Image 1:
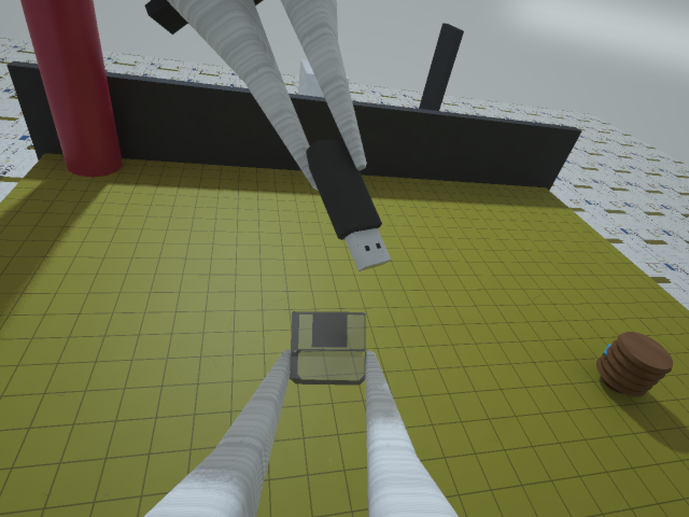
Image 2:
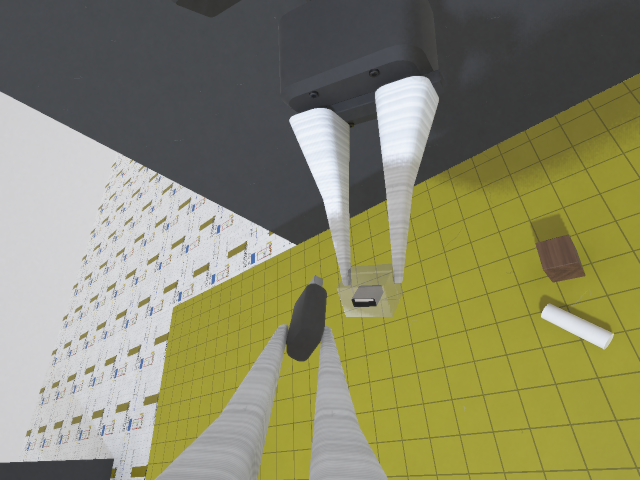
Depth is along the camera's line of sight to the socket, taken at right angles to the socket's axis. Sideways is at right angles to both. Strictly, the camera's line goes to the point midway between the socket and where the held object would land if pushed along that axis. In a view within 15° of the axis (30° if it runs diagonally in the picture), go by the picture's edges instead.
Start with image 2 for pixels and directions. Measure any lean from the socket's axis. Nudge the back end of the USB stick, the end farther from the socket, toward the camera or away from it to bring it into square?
Away from it
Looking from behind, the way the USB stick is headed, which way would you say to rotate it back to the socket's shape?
Clockwise.
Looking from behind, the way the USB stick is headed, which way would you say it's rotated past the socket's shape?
Counterclockwise.
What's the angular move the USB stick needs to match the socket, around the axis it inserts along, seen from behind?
41 degrees clockwise
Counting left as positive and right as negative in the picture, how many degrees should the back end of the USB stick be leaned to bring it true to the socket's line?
15°
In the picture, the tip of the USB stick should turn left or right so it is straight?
right
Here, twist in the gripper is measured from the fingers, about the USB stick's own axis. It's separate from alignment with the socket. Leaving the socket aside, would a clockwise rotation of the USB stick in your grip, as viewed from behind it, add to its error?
Yes
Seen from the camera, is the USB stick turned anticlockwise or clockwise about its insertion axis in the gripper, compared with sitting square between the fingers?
Clockwise
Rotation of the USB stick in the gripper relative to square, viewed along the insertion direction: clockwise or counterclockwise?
Clockwise
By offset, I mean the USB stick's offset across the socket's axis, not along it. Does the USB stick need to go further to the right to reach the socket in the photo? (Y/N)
Y
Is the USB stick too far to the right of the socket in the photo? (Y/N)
N
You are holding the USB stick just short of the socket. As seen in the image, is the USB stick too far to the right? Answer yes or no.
No
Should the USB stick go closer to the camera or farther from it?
Farther
